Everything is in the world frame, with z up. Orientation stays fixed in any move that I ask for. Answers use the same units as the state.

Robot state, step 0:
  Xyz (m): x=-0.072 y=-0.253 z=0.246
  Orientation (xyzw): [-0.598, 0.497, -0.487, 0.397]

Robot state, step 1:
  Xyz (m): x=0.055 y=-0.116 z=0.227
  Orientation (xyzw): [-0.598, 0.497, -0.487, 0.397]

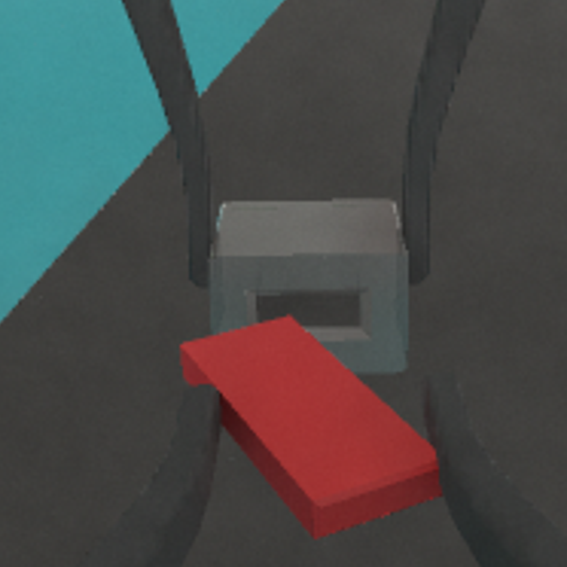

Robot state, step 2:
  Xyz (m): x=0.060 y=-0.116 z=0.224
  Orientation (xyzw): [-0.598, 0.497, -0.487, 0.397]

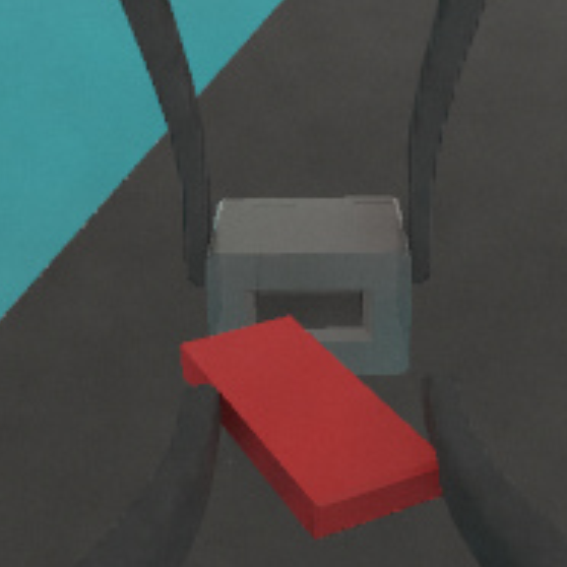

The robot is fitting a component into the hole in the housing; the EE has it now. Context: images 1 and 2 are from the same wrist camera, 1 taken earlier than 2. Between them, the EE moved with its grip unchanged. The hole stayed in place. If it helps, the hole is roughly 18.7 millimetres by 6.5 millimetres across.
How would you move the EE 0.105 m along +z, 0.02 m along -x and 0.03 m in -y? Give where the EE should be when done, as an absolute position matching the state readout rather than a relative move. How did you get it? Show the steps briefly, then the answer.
Now at x=0.060 y=-0.116 z=0.224
Move by x=-0.020 y=-0.030 z=0.105
x: 0.060 - 0.020 = 0.040
y: -0.116 - 0.030 = -0.146
z: 0.224 + 0.105 = 0.329
So: x=0.040 y=-0.146 z=0.329

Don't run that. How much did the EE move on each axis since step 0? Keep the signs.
x=0.132 y=0.137 z=-0.022

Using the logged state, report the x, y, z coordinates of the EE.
x=0.060 y=-0.116 z=0.224
